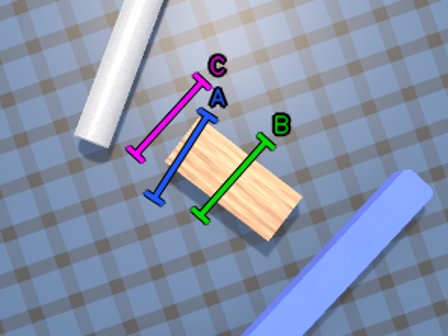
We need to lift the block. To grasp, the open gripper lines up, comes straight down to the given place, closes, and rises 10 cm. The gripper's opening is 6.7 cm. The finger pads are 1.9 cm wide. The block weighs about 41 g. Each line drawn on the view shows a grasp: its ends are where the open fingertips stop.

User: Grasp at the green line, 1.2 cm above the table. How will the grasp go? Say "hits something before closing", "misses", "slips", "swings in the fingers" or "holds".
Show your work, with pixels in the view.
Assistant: Open fingertips: (200, 215) and (266, 141)
Way in: clear.
The fingers overlap it by 1.0 cm from their tips.
Width at the pads: 3.7 cm
Once gripped, the pads press on it head-on.
Weight: about 41 g
Center of mass: (233, 180), 0.1 cm horizontally from the middle of where it's gripped
The pads can hold that.
Answer: holds
